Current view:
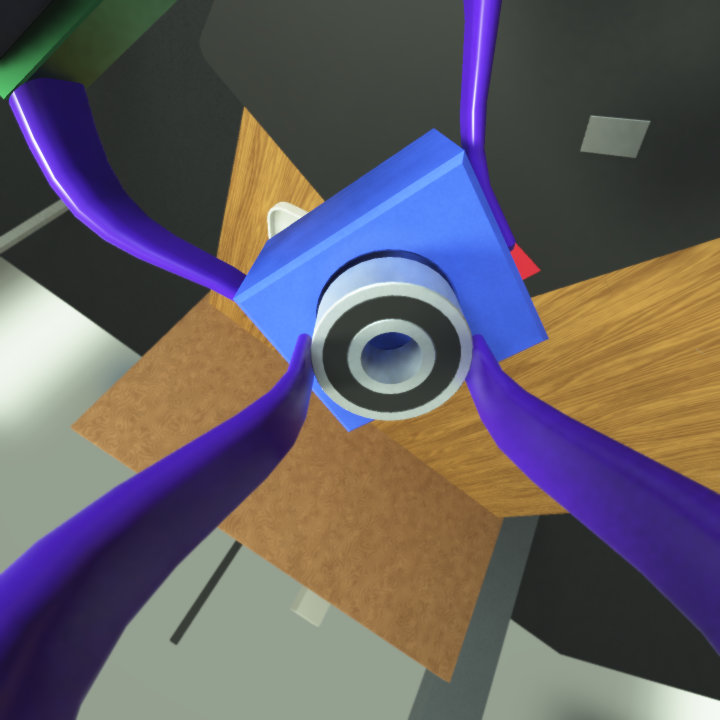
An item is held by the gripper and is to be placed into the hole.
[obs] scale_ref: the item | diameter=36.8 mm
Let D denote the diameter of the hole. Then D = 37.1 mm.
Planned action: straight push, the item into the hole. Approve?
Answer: Yes. It's lined up and straight, so guide it straight in.
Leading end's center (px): (388, 326)
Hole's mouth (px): (387, 319)
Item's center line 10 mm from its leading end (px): (390, 346)
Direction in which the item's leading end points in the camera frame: [0.01, -0.54, 0.84]
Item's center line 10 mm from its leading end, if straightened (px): (390, 347)
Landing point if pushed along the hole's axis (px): (387, 319)
